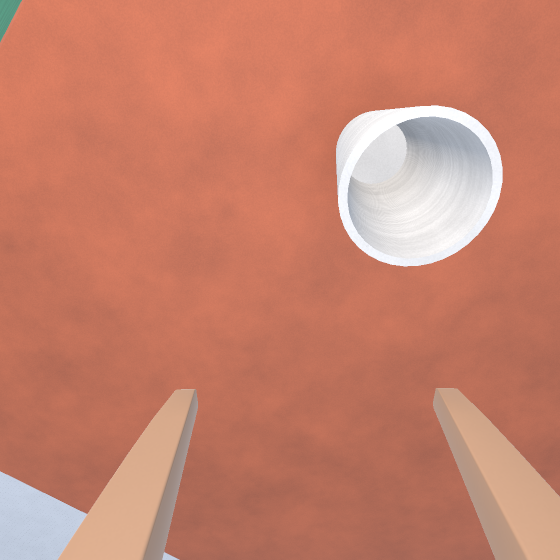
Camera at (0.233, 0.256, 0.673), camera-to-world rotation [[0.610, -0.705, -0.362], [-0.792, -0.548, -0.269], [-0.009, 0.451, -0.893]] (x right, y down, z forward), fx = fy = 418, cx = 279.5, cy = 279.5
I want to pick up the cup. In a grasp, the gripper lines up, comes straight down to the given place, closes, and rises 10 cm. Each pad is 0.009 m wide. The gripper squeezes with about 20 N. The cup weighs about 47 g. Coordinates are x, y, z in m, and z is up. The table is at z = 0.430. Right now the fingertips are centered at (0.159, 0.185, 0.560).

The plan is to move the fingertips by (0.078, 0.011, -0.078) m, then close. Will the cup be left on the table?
No
